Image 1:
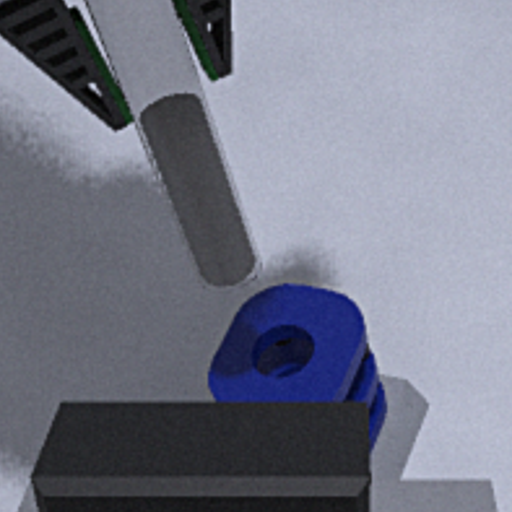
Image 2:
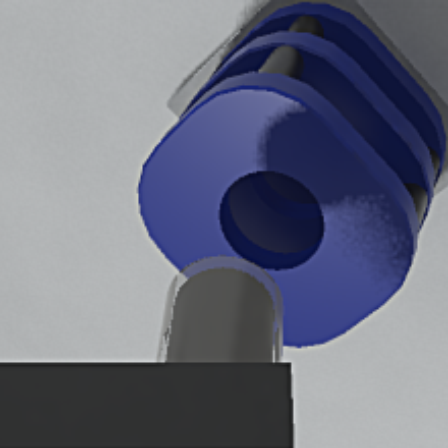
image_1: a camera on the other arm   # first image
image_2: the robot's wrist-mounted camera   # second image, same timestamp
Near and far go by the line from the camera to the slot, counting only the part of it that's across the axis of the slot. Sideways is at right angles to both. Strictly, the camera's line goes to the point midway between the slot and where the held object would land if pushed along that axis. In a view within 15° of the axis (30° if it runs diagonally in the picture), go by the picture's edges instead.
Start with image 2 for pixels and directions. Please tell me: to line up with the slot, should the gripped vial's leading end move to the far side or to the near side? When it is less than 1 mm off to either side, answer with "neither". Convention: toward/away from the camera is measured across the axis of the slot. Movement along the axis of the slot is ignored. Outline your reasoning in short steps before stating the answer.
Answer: Image 2: tip at (225, 301), slot at (271, 222)
Image 1: tip at (230, 273), slot at (282, 351)
Let g be the gap along the axis, d the offset away from image 2's camera, and s the offset to the right in image 2
s ≈ -0.4 mm
In image 2 it looks 10.4 mm out along the axis: 0.51 g + 0.86 d = 10.4
In image 1 it looks 17.9 mm out along the axis: 0.64 g - 0.29 d + 0.72 s = 17.9
Solving: g = 26.7 mm, d = -3.8 mm
So: Far side
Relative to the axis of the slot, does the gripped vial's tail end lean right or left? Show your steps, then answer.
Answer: Tip at (225, 301)
10 mm back along its center line: (220, 354)
If it were straight, that would be at (199, 348)
The difference has a component of 20.7 px right
At about 9.31 px/mm, that's 20.7 / 9.31 = 2.2 mm
Its tail end leans asin(2.2 / 10) = 13° that way, so its tip points left
So: Right
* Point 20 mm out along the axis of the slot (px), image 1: (258, 293)
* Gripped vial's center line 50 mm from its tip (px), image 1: (139, 28)
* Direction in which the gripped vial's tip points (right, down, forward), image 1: [0.23, 0.65, 0.72]
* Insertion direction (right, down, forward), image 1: [0.20, 0.47, 0.86]
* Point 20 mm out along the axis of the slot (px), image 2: (231, 297)
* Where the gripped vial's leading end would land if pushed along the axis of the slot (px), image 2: (280, 198)
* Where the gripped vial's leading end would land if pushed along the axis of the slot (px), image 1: (265, 353)
